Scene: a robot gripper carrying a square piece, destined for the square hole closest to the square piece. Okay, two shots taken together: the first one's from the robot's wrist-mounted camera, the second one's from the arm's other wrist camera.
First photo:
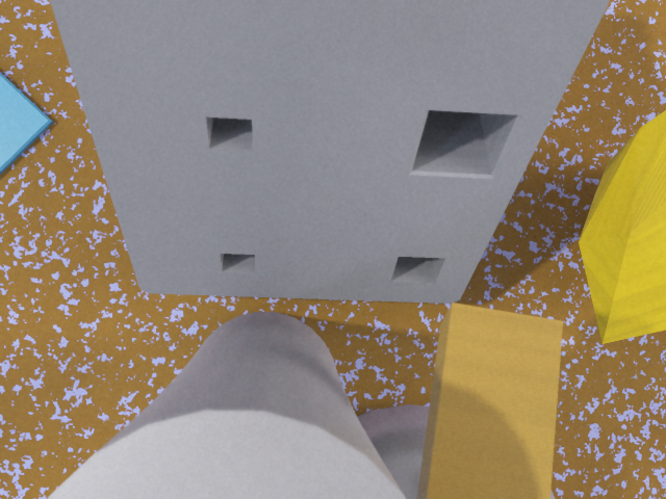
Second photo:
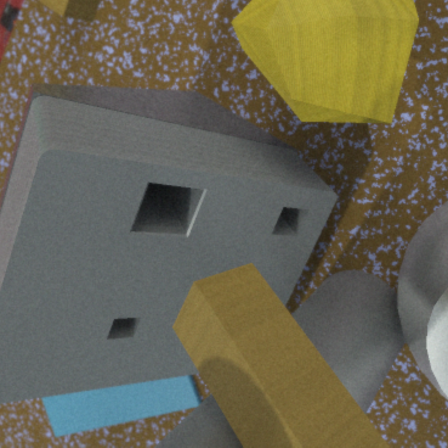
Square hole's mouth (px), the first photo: (462, 146)
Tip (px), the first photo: (496, 323)
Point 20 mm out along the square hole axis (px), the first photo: (476, 230)
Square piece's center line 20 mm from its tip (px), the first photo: (482, 452)
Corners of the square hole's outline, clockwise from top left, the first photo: (429, 112), (518, 117), (491, 176), (411, 173)
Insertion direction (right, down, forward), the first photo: [-0.01, -0.83, 0.56]
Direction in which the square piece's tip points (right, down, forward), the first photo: [0.18, -0.93, 0.32]
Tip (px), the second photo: (213, 294)
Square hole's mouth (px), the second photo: (169, 211)
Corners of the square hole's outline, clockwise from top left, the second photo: (149, 183), (204, 190), (186, 235), (131, 232)
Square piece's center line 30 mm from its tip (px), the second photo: (285, 401)
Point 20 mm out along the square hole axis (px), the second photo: (188, 251)
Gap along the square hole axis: 38.1 mm
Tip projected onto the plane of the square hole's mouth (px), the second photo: (171, 209)
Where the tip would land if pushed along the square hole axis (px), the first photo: (465, 148)
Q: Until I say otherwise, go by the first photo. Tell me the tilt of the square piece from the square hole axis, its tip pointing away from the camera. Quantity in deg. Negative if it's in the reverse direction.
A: -12
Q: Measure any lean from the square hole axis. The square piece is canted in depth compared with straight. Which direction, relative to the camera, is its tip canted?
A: Toward the camera
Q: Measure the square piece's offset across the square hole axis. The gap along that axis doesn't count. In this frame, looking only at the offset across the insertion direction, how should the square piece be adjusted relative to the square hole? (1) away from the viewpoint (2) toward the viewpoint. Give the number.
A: 2
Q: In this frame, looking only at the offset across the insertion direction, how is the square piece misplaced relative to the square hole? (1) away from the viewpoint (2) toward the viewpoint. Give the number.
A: 1
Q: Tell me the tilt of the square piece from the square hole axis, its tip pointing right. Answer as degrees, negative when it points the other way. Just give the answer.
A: 15
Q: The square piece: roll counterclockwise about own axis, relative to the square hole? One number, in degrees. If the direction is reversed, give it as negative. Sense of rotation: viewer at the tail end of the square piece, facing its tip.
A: 6
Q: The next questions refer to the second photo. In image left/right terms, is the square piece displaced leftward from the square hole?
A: No
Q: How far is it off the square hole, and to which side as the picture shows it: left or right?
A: 0.8 mm to the right
